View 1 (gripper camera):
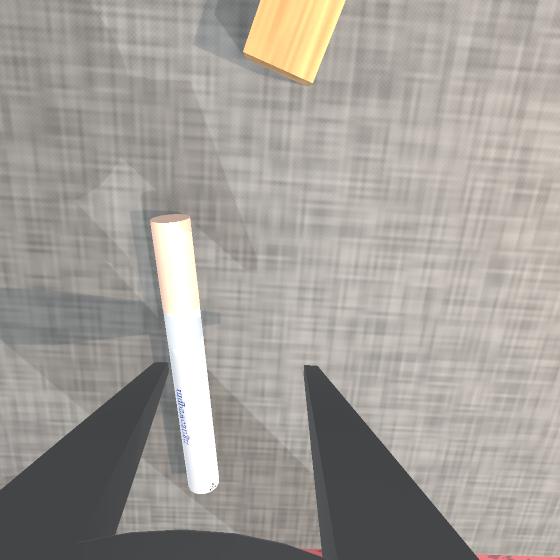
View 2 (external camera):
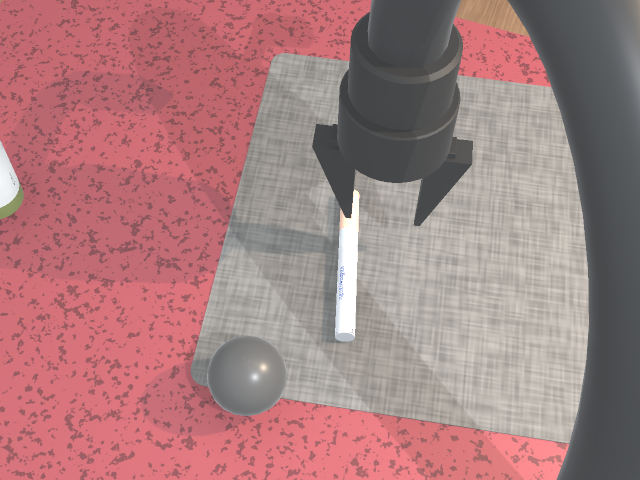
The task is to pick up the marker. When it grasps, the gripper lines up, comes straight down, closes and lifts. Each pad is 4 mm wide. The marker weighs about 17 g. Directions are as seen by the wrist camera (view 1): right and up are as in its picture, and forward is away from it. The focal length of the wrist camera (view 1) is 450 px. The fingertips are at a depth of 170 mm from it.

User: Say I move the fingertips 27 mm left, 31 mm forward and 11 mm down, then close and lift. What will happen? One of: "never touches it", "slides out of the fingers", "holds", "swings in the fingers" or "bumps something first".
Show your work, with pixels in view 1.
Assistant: Open fingertips: (125, 378) and (239, 380)
Their height above the table: 18 mm
Way in: clear.
Between the pads: nothing. They close 2 mm short of it.
Answer: never touches it
